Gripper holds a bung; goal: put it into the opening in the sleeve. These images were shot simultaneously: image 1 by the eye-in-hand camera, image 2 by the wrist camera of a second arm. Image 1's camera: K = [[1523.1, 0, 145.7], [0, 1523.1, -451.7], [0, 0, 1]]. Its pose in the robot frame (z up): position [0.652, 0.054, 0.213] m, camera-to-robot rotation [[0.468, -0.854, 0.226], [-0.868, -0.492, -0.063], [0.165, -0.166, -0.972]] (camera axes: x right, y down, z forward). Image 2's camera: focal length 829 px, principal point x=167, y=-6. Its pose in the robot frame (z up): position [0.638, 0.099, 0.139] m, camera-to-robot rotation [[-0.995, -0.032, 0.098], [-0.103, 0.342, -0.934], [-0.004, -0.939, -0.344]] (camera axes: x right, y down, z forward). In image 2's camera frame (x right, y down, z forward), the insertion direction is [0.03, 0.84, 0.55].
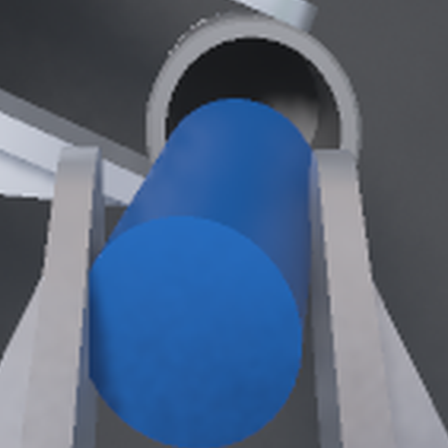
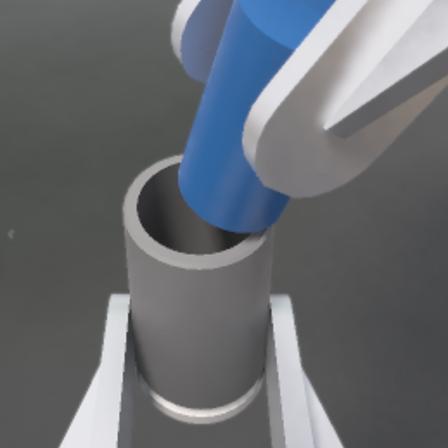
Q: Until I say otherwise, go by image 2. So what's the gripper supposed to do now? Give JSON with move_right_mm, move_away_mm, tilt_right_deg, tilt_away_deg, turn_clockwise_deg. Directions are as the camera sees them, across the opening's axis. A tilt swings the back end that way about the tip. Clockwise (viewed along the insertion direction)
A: {"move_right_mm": -3.9, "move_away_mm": -0.4, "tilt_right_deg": -16, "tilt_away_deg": 2, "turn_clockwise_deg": 0}
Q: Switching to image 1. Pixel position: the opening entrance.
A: x=253, y=129
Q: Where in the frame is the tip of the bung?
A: x=239, y=179
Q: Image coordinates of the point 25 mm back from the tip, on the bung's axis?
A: x=193, y=317
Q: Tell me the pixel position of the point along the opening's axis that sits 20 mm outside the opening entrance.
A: x=261, y=154
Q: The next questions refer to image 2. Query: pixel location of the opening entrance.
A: x=198, y=204
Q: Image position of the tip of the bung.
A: x=231, y=186
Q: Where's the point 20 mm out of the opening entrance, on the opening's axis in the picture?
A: x=197, y=74
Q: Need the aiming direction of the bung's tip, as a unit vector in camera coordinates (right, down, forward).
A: [-0.24, 0.78, 0.57]
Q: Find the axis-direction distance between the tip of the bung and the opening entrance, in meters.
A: 0.0027 m
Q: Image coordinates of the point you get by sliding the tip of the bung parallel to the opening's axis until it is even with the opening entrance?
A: x=231, y=202
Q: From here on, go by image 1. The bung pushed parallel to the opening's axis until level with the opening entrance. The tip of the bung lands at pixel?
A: x=238, y=175
